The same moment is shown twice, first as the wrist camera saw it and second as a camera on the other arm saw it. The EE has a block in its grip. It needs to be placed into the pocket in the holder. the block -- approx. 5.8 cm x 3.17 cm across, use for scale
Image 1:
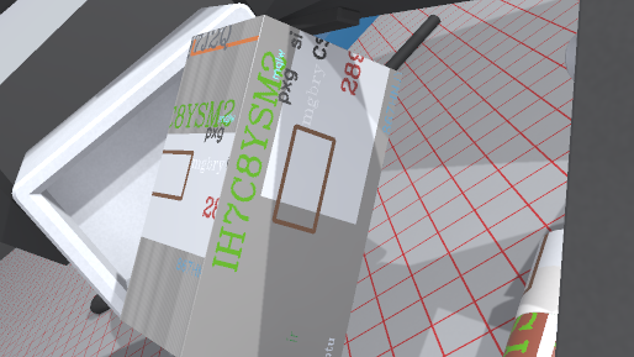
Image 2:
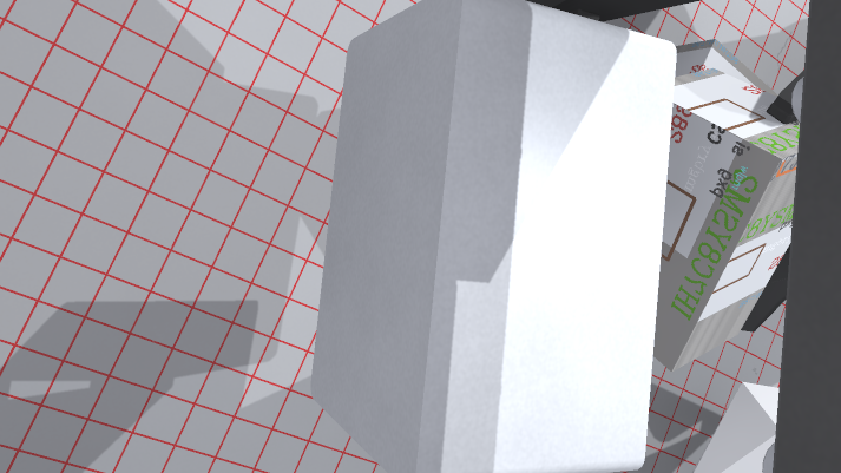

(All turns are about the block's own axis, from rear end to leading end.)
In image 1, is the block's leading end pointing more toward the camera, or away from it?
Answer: away
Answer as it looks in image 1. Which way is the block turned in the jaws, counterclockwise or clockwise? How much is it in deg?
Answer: clockwise, 9 deg
